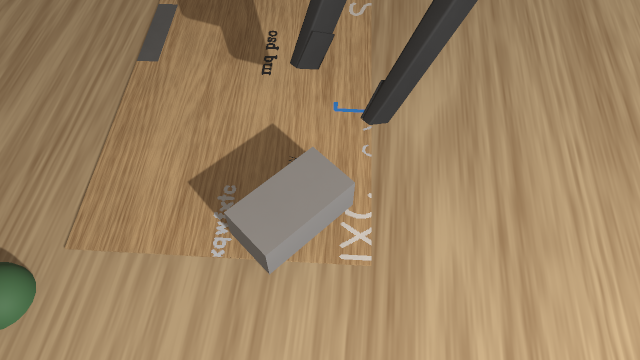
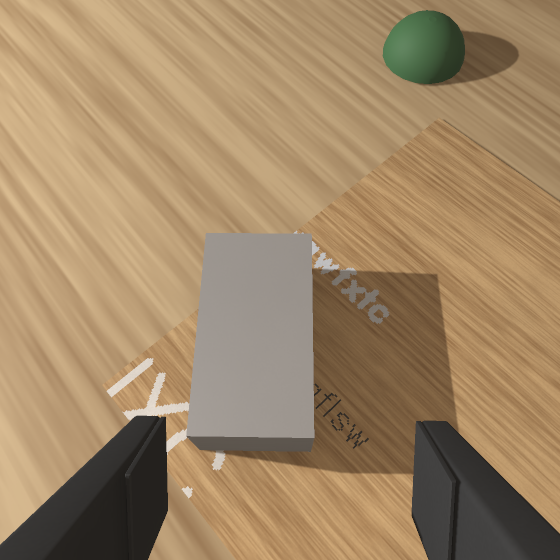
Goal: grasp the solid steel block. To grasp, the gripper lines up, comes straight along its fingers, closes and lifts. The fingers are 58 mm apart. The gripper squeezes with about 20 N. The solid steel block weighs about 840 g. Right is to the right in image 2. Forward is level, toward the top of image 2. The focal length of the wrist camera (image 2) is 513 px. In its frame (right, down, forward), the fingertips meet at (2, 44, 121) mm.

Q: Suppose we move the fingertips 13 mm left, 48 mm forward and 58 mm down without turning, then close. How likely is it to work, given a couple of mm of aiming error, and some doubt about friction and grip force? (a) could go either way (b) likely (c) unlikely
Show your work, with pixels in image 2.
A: Open fingertips: (178, 351) and (331, 354)
Their height above the table: 24 mm
Way in: clear.
The fingers overlap it by 15 mm from their tips.
Width at the pads: 43 mm
Once gripped, the pads press on it head-on.
Weight: about 840 g
Center of mass: (257, 339)
The pads can hold that.
Answer: b
